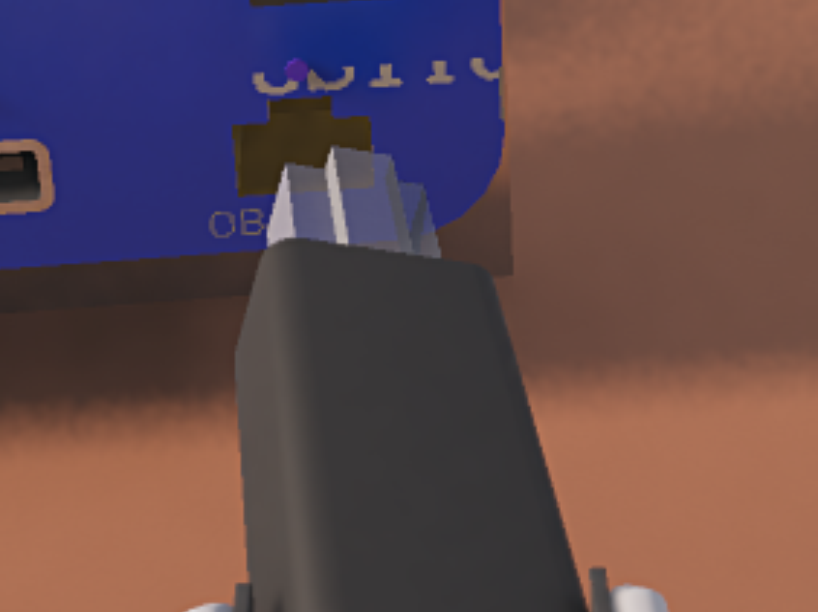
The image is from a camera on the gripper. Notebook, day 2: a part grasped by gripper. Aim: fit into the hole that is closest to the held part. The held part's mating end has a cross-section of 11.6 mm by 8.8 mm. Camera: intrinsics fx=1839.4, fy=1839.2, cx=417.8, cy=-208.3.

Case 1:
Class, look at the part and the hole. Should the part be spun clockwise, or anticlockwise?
anticlockwise

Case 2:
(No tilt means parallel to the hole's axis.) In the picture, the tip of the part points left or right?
left

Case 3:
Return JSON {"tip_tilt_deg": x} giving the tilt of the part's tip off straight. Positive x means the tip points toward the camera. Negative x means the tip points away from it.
{"tip_tilt_deg": 1.6}

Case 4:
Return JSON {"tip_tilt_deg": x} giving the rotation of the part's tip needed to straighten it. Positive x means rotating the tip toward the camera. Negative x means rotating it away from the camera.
{"tip_tilt_deg": -1.6}

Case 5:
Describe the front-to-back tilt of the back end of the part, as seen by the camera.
Leaning away from the camera

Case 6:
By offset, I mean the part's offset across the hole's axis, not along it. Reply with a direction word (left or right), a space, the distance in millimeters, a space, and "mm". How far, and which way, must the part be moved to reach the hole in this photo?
left 3 mm

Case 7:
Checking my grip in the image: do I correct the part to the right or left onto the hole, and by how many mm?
Left, 3 mm

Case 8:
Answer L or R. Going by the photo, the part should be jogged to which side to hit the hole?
L

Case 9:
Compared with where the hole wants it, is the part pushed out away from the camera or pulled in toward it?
Pulled in

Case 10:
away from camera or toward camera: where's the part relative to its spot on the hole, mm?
toward camera, 3 mm

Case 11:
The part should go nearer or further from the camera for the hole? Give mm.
Further, 3 mm.
